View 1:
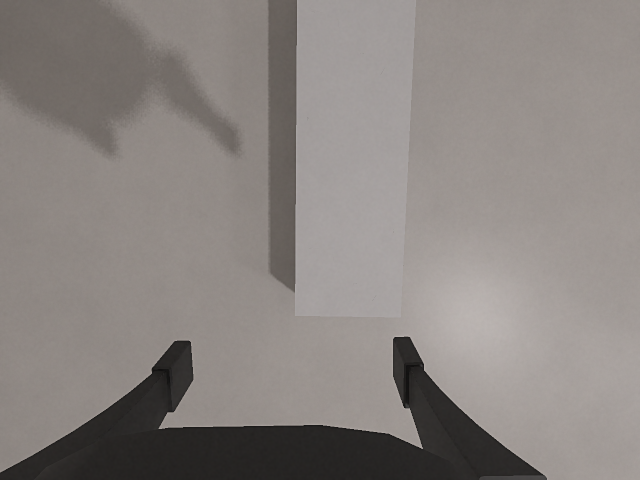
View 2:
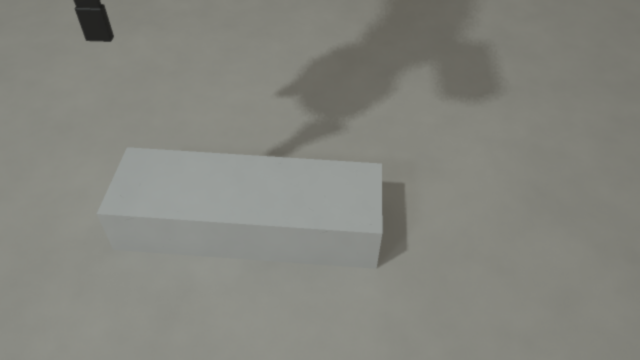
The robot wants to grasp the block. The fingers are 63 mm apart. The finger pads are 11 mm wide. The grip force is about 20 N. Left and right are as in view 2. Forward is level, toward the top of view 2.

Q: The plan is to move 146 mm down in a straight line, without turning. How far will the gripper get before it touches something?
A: About 121 mm
